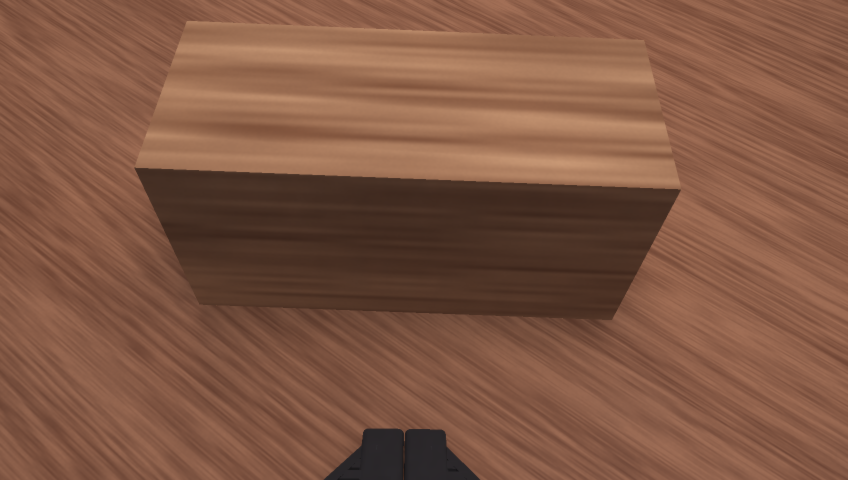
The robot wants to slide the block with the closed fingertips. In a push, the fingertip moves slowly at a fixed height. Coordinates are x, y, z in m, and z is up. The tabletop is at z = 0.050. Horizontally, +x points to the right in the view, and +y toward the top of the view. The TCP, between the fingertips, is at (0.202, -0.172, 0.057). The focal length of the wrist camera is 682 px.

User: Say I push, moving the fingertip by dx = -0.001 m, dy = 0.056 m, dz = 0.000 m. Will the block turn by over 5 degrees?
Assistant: No.
